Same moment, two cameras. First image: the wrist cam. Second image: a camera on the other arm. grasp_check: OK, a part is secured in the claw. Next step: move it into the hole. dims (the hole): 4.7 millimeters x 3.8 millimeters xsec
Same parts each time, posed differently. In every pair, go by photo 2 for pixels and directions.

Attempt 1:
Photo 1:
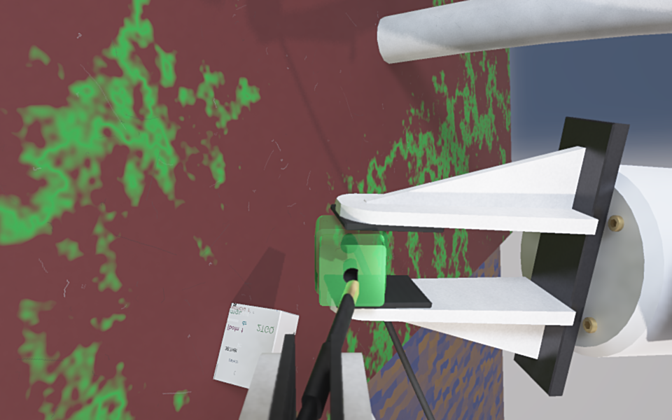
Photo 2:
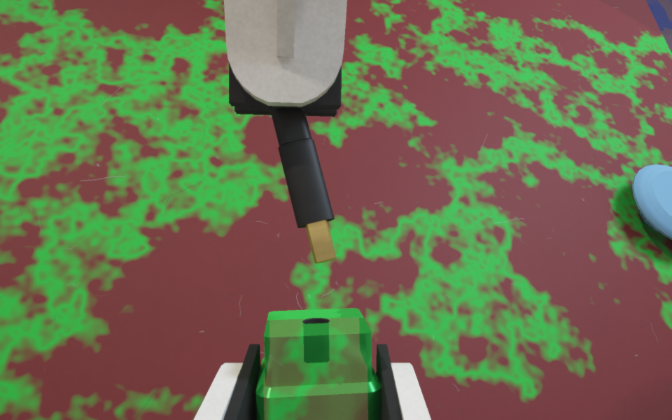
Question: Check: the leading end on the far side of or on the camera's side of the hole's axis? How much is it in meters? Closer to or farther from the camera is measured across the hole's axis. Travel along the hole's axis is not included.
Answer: 0.0000 m
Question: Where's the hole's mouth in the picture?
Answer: [316, 321]

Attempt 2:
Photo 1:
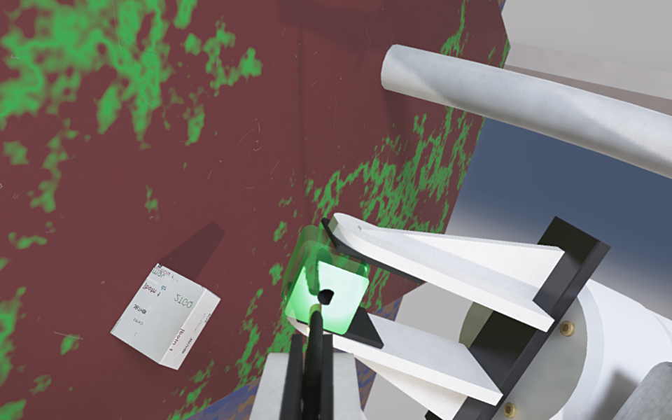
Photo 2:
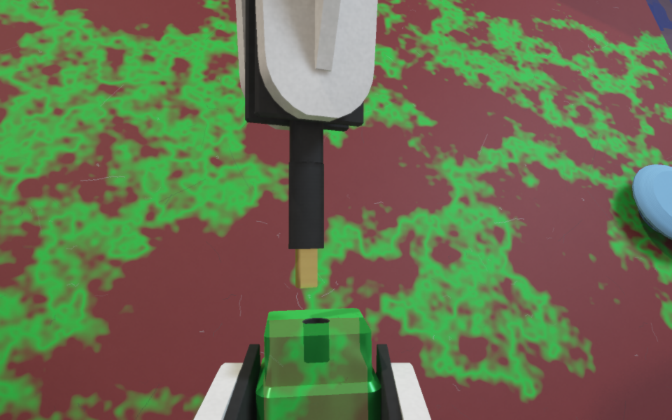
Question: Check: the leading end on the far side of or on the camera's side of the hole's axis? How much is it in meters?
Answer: far side, 0.0020 m
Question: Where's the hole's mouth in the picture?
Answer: [316, 321]

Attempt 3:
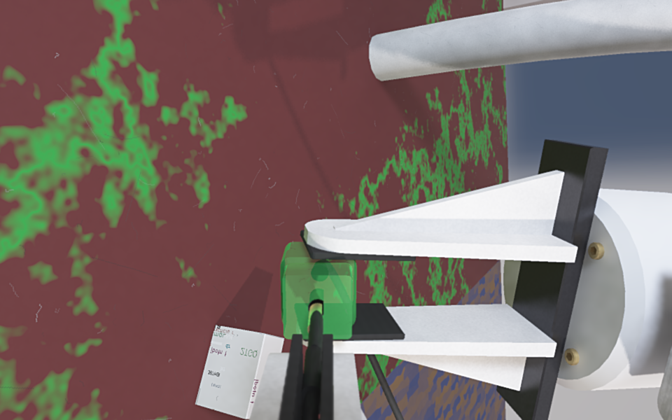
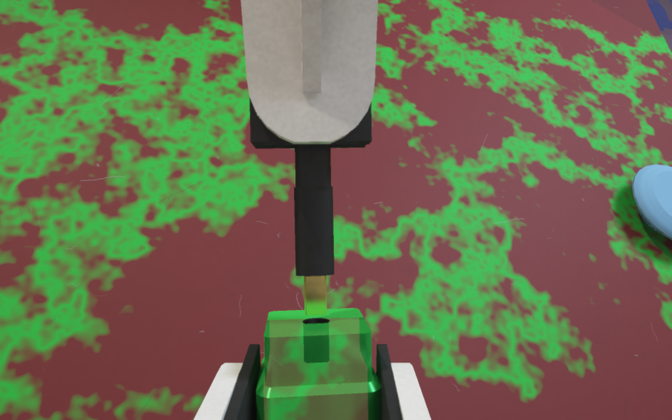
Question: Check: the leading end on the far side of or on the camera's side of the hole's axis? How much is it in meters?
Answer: 0.0000 m
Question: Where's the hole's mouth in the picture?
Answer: [316, 321]
